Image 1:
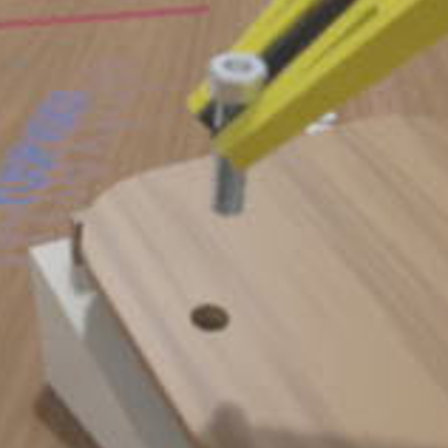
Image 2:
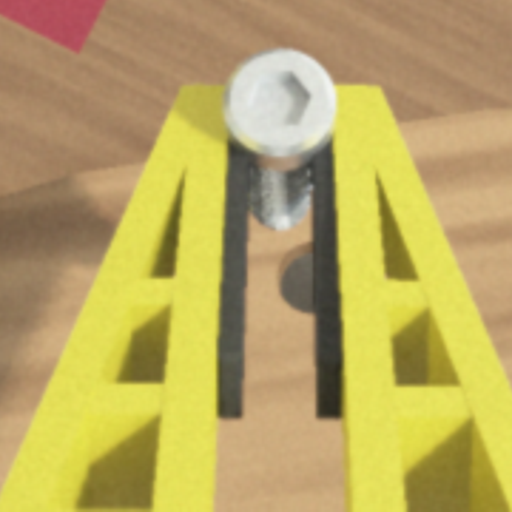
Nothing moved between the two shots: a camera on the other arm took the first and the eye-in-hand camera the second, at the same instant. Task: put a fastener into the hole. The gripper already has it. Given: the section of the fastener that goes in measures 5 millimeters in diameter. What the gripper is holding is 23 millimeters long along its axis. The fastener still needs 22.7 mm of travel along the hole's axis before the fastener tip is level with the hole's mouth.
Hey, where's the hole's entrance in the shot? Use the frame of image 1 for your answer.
(209, 317)
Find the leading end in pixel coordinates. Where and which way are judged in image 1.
(226, 208)
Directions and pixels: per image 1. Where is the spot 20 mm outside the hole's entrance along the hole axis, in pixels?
(222, 219)
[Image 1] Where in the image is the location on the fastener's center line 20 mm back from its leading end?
(236, 83)
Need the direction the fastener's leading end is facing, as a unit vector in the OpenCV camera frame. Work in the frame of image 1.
[-0.01, 0.79, 0.61]
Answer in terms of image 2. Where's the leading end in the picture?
(279, 200)
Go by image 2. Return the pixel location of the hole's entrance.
(312, 277)
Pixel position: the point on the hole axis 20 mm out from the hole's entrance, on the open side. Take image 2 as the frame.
(294, 209)
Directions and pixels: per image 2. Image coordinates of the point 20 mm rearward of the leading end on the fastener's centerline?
(279, 112)
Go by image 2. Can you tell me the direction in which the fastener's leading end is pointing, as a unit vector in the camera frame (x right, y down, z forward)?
[0.02, 0.50, 0.86]
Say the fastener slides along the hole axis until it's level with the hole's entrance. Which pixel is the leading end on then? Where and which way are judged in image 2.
(301, 278)
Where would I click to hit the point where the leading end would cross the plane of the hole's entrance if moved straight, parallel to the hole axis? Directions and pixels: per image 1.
(212, 322)
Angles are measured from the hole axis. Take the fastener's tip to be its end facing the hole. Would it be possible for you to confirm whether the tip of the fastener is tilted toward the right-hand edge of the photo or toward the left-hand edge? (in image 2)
It is tilted toward the left-hand edge.
